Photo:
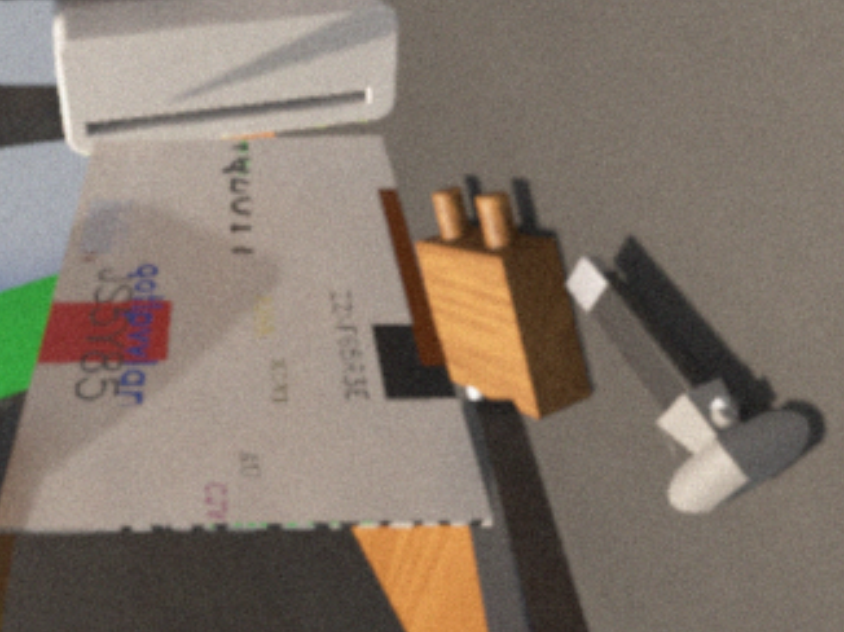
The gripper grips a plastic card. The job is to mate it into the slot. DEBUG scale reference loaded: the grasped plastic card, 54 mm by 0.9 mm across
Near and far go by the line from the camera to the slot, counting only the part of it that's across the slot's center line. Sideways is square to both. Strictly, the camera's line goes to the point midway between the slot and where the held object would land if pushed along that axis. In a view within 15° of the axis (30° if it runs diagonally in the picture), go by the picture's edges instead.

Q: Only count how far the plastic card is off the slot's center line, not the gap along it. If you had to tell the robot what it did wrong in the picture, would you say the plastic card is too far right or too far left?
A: I'd say it's too far left.
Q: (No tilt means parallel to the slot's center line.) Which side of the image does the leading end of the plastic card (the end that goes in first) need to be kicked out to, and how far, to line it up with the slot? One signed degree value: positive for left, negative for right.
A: 12°
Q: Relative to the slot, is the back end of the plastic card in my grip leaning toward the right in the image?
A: No
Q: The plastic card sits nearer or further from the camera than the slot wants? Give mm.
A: Further, 2.2 mm.
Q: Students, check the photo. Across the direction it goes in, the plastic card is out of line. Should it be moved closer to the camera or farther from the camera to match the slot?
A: Closer
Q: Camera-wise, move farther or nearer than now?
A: Nearer
